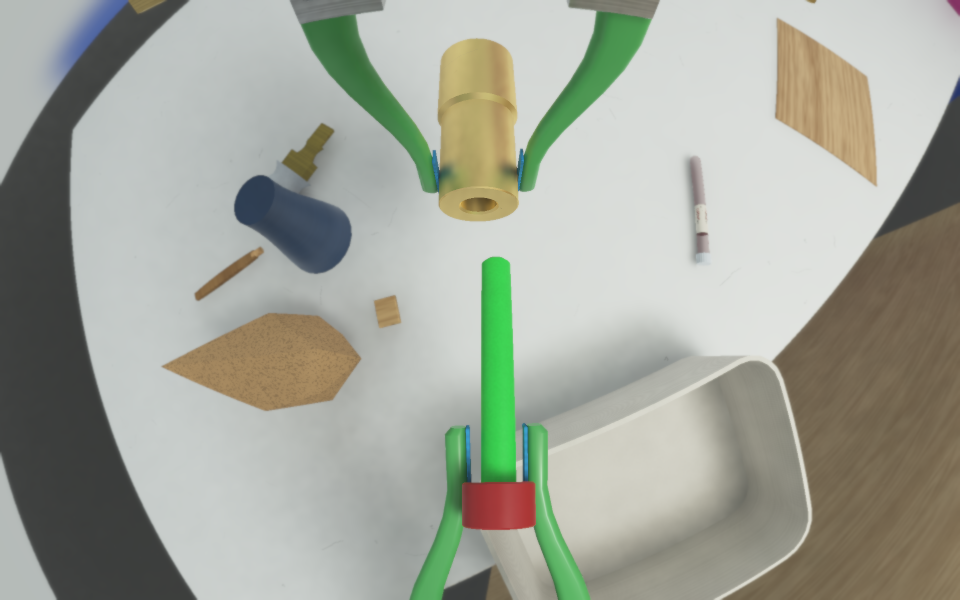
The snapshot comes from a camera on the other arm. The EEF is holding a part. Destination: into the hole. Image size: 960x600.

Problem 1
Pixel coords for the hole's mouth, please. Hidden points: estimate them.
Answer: [478, 206]
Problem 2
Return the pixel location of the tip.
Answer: [495, 261]
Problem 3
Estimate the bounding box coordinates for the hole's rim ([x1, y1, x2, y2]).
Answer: [461, 198, 496, 213]
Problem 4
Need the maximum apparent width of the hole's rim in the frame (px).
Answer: 35 px
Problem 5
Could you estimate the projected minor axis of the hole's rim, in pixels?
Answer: 15 px
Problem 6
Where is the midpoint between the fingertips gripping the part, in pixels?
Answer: [496, 426]
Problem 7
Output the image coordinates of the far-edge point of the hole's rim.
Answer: [479, 213]
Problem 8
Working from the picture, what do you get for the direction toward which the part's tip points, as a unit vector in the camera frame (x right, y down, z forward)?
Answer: [0.00, -0.89, 0.47]
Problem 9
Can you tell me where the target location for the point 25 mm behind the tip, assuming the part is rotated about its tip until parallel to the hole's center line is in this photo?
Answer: [497, 341]
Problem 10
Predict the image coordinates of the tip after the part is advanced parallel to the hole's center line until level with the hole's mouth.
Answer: [494, 210]
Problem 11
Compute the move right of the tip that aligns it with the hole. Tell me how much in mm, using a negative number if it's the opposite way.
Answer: -5.0
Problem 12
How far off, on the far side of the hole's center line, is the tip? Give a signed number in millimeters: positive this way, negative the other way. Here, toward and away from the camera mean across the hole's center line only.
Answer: 3.8
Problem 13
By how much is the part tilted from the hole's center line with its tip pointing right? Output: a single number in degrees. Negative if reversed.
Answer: 0.7
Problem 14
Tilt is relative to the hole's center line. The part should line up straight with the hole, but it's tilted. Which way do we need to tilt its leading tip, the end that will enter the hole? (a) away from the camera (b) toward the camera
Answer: b
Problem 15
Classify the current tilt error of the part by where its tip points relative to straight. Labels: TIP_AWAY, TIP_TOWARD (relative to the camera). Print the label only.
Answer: TIP_AWAY
